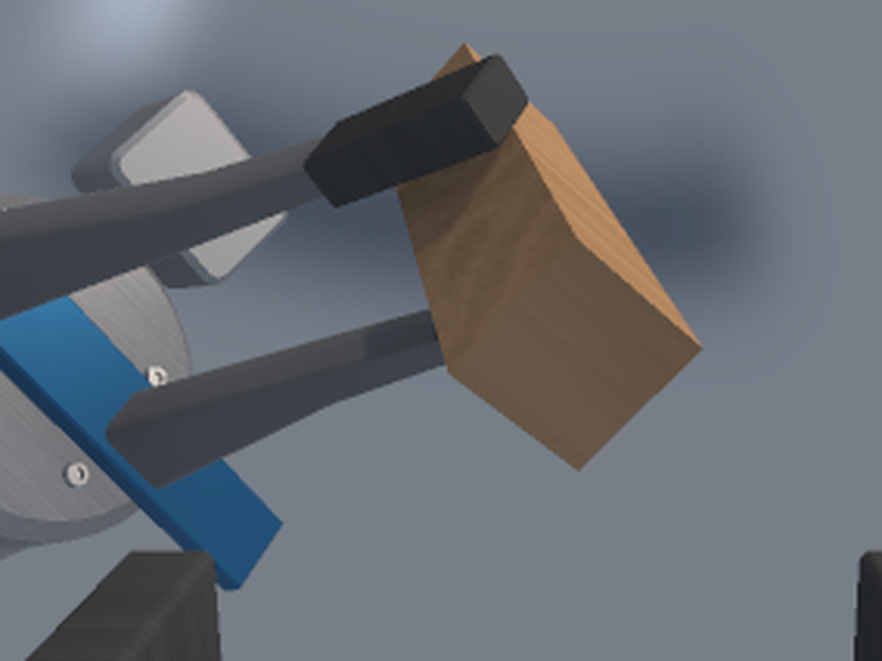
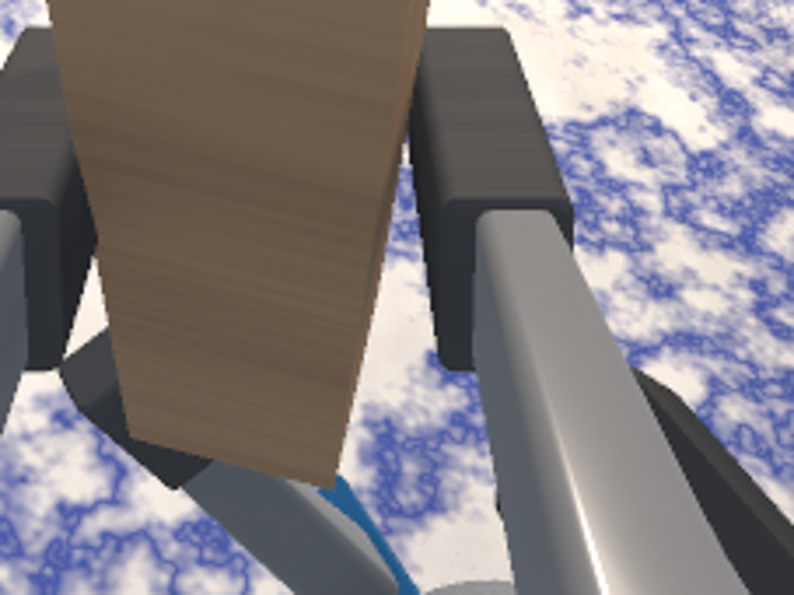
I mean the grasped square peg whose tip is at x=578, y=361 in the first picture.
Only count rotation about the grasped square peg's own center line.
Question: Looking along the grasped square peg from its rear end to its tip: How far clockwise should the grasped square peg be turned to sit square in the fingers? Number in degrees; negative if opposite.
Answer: -14
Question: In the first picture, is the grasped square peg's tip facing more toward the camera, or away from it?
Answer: Toward
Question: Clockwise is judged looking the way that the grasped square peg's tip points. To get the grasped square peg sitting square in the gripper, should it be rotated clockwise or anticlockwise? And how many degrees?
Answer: Anticlockwise, 14°
